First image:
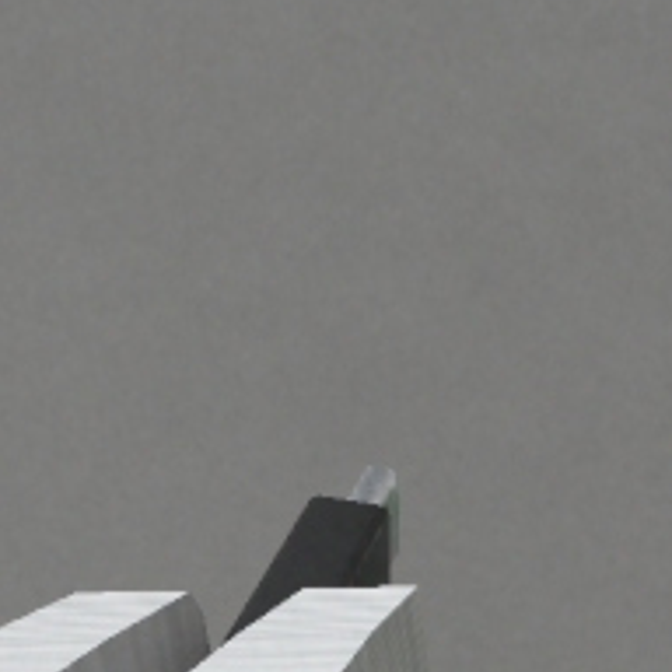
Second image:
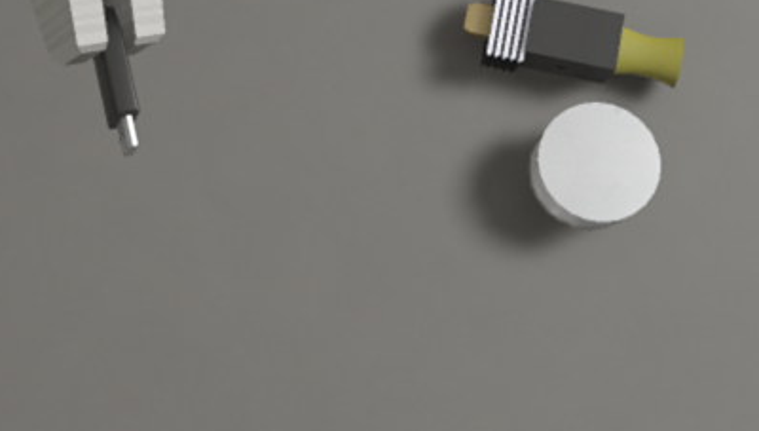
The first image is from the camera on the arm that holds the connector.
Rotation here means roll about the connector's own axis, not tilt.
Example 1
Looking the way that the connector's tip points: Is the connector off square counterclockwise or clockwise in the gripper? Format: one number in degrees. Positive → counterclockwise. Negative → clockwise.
-9
